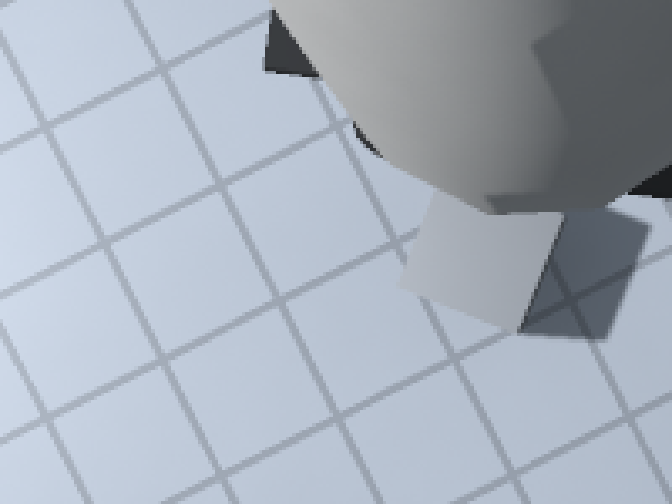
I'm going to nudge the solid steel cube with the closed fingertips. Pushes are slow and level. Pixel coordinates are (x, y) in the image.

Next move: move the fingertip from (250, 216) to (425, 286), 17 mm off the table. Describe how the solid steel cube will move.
It slides, and turns counterclockwise by about 25° (seen from above).
